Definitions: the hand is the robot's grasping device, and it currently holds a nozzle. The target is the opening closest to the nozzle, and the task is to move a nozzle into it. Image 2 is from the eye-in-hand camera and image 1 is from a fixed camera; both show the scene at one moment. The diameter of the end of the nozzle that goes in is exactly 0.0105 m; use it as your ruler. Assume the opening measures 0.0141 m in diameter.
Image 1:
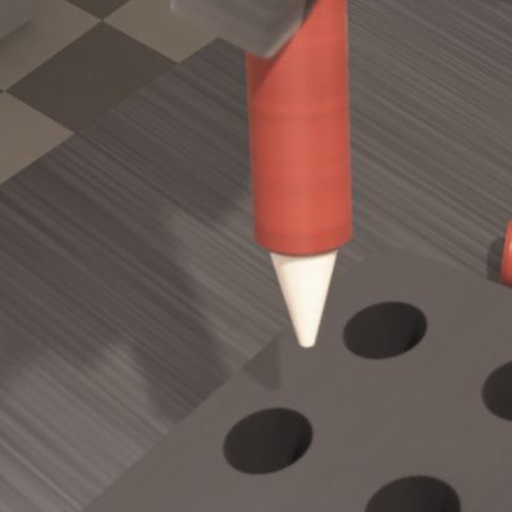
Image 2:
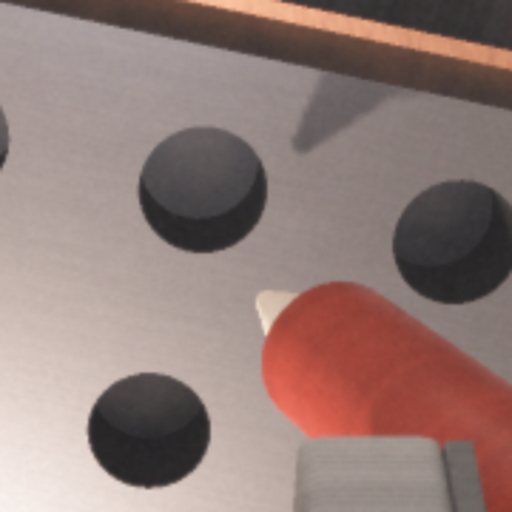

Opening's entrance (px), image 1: (267, 440)
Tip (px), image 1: (306, 343)
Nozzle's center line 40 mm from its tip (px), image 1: (297, 83)
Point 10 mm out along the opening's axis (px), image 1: (253, 392)
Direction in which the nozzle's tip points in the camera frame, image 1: [0.01, 0.94, 0.35]
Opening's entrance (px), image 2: (203, 190)
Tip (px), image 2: (265, 300)
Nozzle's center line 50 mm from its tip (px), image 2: (502, 492)
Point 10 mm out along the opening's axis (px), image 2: (205, 211)
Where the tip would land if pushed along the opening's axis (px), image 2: (255, 257)
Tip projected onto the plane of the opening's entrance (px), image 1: (328, 424)
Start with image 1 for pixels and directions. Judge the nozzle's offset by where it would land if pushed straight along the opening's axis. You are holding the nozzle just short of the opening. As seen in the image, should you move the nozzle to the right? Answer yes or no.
No
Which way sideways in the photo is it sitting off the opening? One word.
right
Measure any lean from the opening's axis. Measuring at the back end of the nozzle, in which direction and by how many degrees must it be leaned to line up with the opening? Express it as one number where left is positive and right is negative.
+12°
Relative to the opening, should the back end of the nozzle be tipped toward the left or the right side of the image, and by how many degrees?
Toward the left side, 12 degrees
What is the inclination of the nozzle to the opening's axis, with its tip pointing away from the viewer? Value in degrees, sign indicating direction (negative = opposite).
-12
